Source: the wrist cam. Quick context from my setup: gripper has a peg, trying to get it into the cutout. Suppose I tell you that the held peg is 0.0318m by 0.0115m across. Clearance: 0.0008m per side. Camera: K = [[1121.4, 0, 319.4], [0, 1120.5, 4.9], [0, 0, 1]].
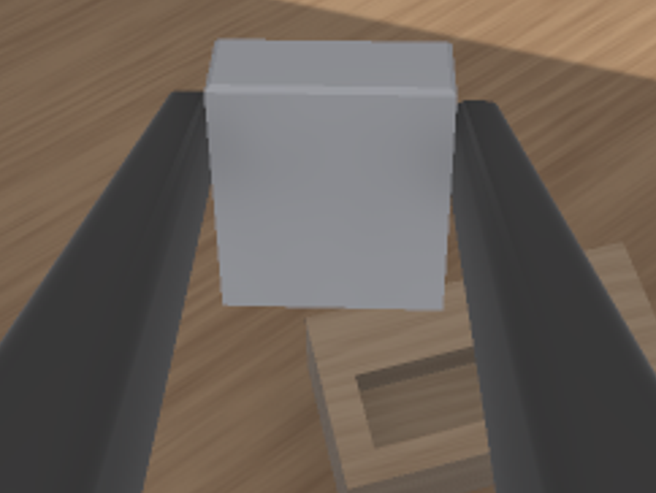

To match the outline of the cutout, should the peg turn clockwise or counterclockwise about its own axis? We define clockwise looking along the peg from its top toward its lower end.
Counterclockwise
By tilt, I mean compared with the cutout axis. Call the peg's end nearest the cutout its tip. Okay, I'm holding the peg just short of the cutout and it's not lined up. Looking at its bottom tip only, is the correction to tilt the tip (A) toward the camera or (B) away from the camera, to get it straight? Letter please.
B
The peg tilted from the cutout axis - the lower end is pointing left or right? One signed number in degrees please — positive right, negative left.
4
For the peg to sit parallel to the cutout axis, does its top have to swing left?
No
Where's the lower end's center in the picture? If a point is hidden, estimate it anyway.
[333, 281]
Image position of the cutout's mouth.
[454, 388]
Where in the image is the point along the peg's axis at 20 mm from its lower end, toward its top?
[332, 180]
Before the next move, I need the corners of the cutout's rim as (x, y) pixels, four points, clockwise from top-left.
[354, 375], [530, 331], [555, 401], [374, 448]
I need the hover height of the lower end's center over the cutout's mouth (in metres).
0.0433
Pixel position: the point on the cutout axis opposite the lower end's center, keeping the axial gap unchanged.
[481, 295]
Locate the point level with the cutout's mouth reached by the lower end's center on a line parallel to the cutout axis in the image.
[332, 376]
